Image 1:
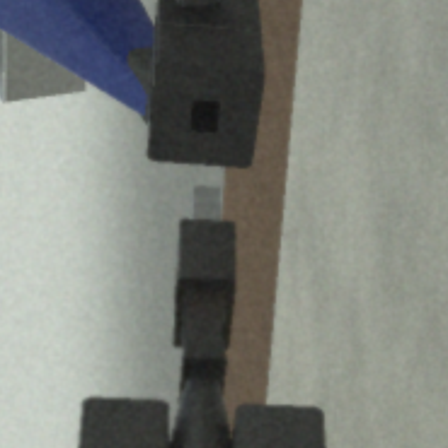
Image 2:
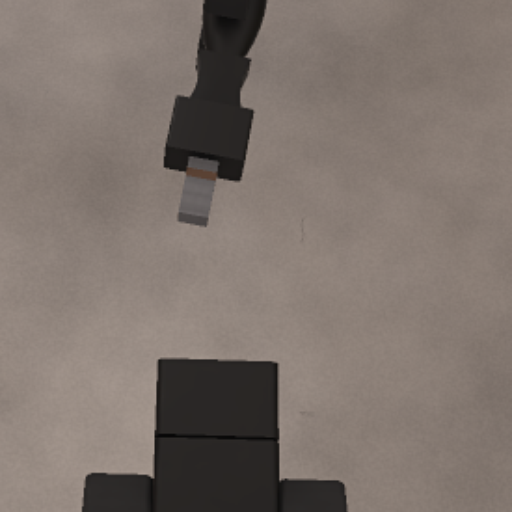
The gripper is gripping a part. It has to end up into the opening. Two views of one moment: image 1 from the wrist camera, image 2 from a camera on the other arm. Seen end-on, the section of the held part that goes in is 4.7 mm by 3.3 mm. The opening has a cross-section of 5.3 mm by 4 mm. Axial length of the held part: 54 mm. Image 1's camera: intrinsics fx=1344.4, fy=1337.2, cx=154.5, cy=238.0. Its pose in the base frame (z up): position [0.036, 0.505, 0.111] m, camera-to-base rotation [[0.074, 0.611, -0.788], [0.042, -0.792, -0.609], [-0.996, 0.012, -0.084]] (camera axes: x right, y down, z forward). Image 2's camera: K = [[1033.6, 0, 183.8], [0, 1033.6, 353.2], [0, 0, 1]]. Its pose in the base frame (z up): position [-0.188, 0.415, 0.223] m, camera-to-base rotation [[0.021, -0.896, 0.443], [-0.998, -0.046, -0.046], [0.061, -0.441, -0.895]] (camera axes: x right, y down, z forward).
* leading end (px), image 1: (206, 198)
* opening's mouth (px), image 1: (205, 116)
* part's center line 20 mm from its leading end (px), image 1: (203, 320)
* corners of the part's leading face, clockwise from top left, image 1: (194, 184), (220, 186), (218, 212), (191, 211)
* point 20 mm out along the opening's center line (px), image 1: (206, 198)
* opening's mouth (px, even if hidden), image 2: (215, 378)
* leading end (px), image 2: (192, 219)
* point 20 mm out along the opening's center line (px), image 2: (217, 254)
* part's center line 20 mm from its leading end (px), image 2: (214, 110)
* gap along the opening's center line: 25.5 mm
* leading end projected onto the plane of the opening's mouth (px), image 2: (188, 376)
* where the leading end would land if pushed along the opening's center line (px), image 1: (204, 92)
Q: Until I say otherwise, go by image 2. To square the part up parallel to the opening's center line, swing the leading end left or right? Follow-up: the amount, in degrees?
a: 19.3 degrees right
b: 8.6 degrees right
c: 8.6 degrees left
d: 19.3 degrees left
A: b
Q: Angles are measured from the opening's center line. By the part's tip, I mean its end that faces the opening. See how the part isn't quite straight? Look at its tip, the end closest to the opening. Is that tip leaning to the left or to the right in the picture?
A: Left
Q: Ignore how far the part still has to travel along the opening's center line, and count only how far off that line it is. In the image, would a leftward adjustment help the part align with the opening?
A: No
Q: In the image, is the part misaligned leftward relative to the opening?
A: Yes
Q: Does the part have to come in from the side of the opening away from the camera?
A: No
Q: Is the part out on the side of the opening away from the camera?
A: No
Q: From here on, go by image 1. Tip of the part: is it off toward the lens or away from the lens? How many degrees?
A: Toward the lens, 8.5°
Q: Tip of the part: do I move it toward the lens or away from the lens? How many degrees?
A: Away from the lens, 8.5°
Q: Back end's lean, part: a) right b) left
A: b
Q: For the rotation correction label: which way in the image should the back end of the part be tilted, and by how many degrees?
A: Right, 1.5°
